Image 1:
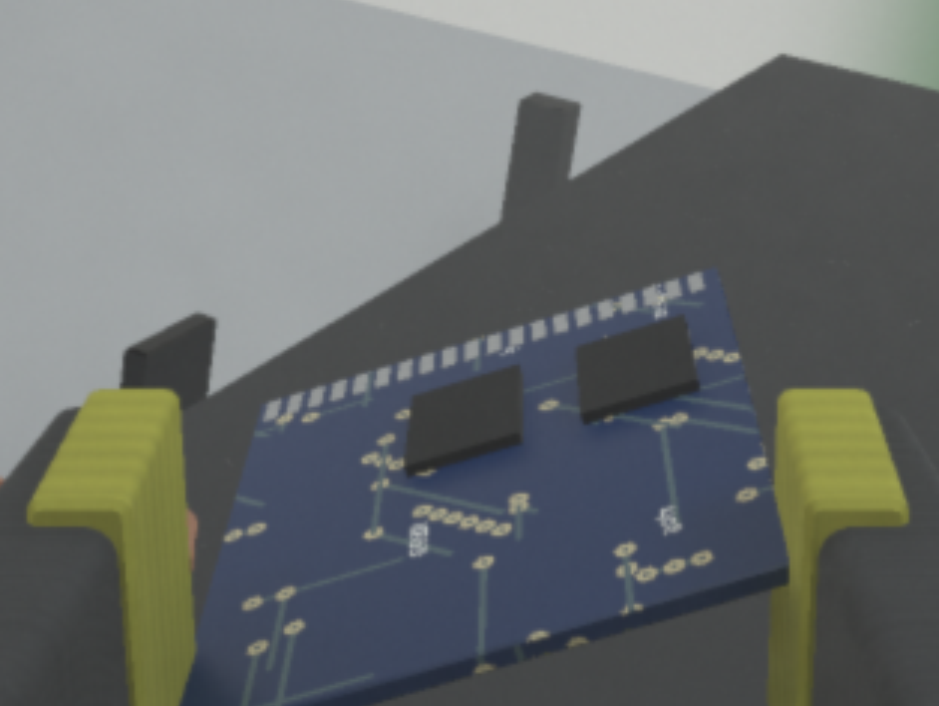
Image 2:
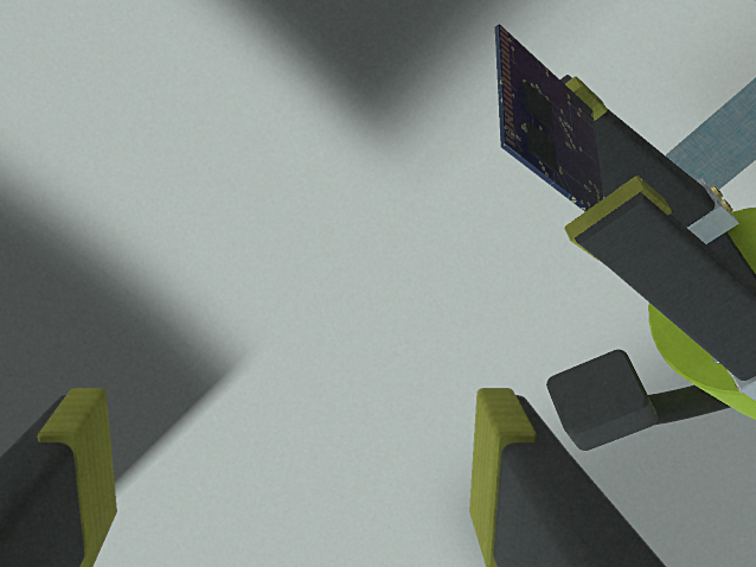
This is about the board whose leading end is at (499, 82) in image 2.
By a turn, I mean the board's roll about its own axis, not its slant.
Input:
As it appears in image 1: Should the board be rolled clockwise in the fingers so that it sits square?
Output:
Yes
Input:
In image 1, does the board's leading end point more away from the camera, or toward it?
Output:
Away
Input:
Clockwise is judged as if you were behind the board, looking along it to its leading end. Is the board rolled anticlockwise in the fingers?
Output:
Yes
